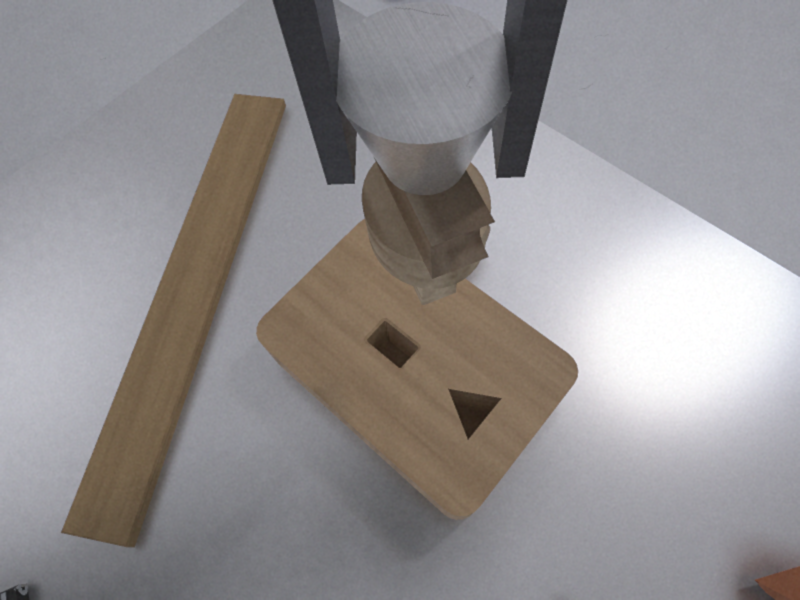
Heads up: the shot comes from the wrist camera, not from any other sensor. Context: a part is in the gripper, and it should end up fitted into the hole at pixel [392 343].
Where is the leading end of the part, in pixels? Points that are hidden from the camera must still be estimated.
[427, 275]

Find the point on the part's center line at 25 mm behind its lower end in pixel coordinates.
[426, 215]

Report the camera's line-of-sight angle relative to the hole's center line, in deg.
20

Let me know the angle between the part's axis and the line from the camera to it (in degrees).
27

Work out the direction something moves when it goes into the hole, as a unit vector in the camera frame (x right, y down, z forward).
[0.06, 0.41, 0.91]

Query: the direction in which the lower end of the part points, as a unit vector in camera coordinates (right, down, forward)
[0.06, 0.41, 0.91]

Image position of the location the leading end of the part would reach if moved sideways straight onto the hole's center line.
[378, 278]

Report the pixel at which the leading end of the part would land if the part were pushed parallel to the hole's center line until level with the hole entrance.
[429, 340]

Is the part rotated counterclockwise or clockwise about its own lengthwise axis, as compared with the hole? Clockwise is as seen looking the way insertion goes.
clockwise

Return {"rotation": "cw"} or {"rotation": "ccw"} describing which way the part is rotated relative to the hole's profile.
{"rotation": "cw"}

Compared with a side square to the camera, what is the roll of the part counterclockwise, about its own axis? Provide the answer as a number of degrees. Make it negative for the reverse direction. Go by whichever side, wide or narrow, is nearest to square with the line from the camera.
22

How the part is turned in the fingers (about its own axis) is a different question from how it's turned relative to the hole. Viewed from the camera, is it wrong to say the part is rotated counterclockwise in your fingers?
No

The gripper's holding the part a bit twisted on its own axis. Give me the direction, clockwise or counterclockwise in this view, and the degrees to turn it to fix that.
Clockwise, 22°

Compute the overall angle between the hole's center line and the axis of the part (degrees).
0
